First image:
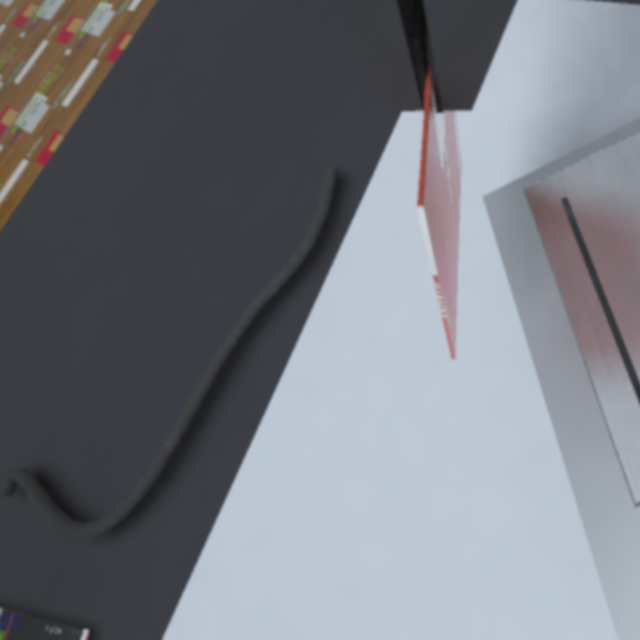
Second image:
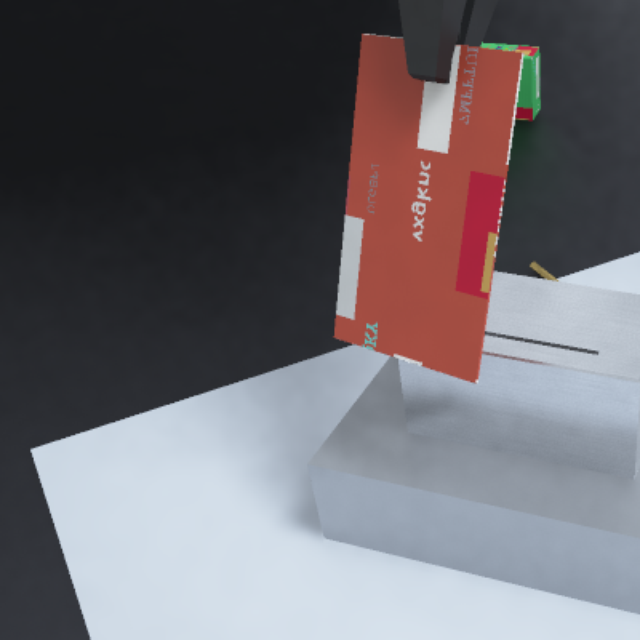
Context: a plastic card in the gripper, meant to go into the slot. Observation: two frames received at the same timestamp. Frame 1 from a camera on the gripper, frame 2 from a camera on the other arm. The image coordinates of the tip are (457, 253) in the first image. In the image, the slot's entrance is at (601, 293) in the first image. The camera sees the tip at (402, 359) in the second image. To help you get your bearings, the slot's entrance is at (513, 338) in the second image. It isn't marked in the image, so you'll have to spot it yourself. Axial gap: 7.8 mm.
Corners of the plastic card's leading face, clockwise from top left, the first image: (458, 168), (461, 168), (455, 355), (451, 355)
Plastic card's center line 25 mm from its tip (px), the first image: (451, 213)
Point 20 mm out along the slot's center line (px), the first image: (574, 274)
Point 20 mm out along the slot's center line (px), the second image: (511, 282)
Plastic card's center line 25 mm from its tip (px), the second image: (412, 273)
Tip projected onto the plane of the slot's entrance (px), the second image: (405, 381)
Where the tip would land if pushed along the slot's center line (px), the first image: (470, 261)
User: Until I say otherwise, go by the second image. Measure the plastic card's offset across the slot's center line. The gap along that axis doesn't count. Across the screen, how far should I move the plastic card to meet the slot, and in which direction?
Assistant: 33.6 mm to the right
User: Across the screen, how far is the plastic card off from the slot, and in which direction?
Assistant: 33.6 mm to the left
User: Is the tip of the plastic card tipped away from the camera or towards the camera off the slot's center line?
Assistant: Towards
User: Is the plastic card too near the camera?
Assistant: Yes
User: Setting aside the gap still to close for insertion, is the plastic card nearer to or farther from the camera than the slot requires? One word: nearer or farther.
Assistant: nearer
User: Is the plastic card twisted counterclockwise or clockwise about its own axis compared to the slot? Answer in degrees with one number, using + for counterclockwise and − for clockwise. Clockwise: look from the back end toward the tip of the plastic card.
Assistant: -16
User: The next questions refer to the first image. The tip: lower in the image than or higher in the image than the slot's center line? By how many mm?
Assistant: 12.3 mm higher
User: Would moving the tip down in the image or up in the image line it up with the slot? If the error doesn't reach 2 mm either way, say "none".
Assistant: Down
